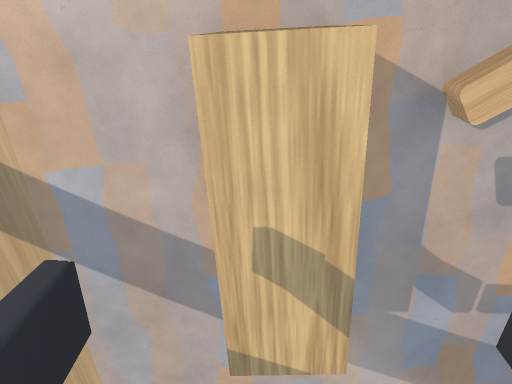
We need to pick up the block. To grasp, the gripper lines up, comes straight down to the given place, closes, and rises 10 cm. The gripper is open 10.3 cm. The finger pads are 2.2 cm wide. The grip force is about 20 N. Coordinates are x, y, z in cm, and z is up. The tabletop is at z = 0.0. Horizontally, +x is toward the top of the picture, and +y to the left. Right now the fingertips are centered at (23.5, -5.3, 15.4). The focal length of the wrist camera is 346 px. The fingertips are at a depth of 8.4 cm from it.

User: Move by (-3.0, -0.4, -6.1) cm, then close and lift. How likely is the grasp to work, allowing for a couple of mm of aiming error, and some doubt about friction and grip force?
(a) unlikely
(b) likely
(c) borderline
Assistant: c

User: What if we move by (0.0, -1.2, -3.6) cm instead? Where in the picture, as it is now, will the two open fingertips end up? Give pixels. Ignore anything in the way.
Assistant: (168, 223) and (476, 233)

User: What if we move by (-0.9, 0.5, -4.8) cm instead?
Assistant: (136, 227) and (408, 236)

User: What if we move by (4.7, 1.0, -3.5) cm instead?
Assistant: (72, 77) and (445, 89)

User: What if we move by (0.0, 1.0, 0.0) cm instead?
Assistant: (44, 298) and (469, 312)

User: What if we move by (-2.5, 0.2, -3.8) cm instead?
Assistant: (140, 276) and (416, 285)

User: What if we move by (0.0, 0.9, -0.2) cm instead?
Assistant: (54, 291) and (468, 305)
